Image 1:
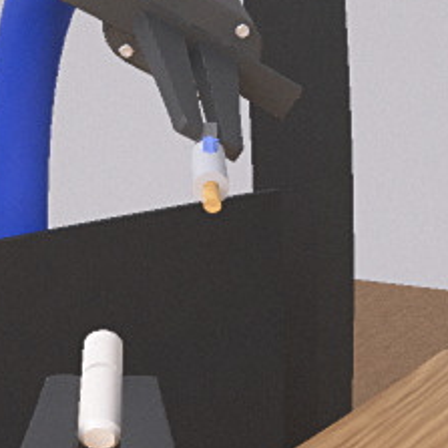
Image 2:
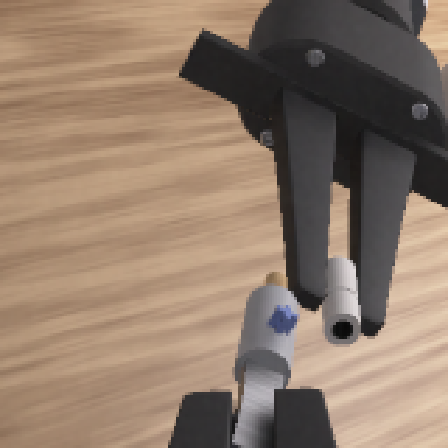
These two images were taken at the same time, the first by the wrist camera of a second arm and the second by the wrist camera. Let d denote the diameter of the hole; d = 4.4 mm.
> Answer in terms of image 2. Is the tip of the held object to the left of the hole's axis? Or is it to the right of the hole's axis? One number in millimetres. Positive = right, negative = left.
-12.3
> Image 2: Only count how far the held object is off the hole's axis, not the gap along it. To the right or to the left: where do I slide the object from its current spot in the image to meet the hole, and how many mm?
To the right, 12.3 mm
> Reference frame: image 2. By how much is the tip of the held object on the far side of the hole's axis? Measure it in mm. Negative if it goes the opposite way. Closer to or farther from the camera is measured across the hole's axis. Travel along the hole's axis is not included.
-27.5
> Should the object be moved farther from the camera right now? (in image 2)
Yes
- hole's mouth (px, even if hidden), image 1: (103, 345)
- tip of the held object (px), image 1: (212, 205)
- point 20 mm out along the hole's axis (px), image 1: (106, 291)
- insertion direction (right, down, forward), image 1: [0.00, 0.54, -0.84]
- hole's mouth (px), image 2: (342, 329)
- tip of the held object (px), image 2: (276, 281)
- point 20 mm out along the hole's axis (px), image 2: (346, 382)
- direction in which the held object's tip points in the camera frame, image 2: [0.07, -0.45, 0.89]
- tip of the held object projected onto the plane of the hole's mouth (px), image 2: (278, 212)
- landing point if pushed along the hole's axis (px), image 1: (225, 275)
